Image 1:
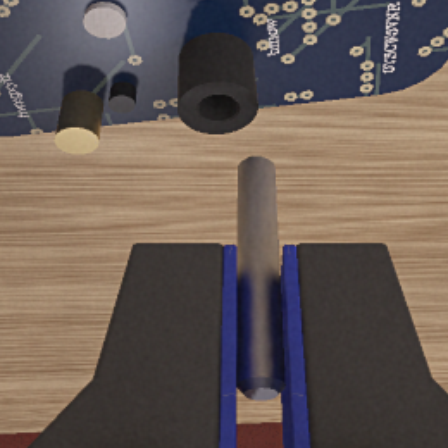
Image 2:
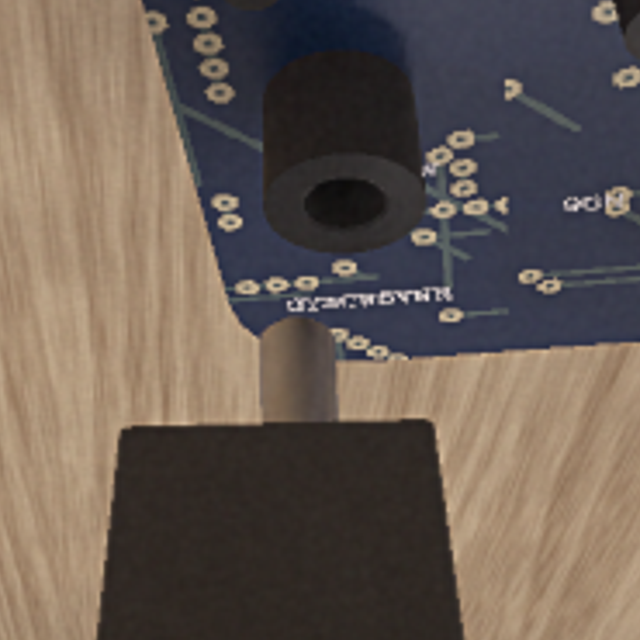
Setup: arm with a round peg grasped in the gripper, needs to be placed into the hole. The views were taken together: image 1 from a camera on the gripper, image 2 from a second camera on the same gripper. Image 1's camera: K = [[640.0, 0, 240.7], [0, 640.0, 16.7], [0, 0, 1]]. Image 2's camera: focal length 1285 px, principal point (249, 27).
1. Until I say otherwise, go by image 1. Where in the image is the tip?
(256, 163)

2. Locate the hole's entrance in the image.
(218, 109)

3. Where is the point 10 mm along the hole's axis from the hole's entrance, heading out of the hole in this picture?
(220, 171)

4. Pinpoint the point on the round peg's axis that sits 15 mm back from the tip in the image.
(258, 273)

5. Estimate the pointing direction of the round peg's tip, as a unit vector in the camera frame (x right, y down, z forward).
[0.00, -0.66, 0.75]

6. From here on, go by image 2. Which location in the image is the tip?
(297, 331)

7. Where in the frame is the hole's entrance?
(344, 206)

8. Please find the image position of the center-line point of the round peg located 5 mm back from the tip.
(299, 398)

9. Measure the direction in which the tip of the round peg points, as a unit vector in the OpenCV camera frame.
[0.00, -0.66, 0.75]

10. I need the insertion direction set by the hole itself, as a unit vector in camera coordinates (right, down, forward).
[0.00, -0.70, 0.71]

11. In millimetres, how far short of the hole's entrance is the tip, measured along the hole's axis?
7 mm

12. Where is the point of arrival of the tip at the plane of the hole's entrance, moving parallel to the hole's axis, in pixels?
(294, 248)

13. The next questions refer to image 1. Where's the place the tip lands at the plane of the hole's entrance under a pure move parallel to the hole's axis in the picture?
(252, 123)

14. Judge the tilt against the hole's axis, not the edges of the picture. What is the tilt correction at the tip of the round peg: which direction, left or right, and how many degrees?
Left, 3°

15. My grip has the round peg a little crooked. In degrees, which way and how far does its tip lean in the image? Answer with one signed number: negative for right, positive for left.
-3°

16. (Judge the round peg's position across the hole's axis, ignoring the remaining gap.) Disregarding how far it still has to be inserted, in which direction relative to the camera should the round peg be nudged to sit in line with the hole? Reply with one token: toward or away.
toward

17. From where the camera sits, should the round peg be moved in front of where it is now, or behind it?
in front

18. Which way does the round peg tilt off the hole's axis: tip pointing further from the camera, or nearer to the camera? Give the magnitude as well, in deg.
further, 1°
